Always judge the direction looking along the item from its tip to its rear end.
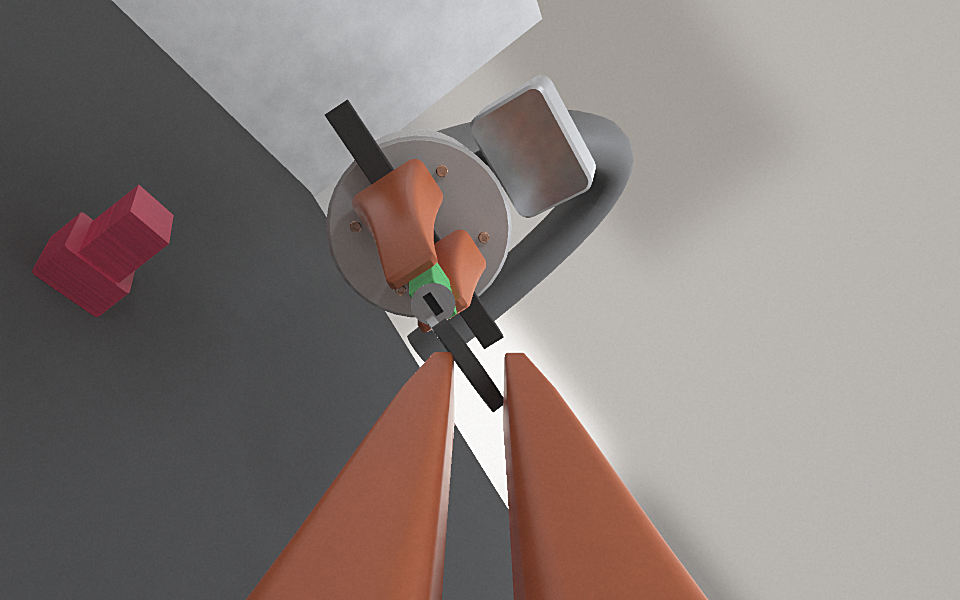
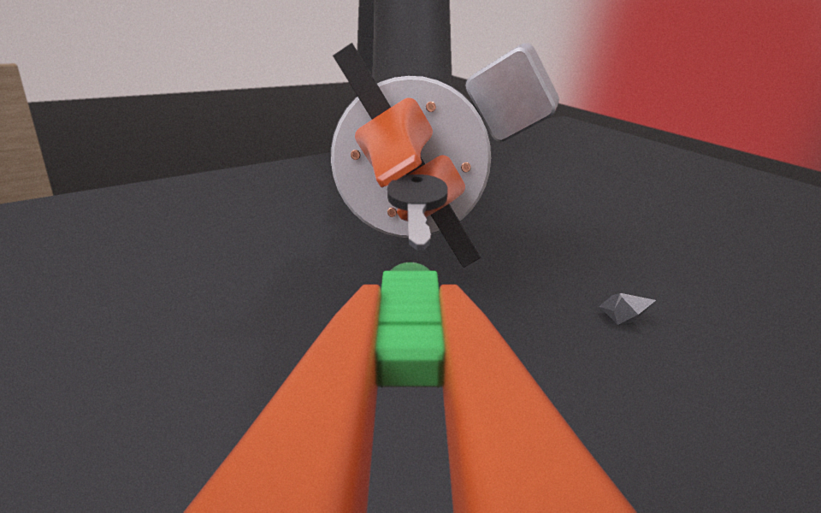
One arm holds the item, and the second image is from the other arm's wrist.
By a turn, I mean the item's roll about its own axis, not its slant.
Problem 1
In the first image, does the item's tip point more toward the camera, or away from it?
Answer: Away

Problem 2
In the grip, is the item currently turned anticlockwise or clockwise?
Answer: Clockwise
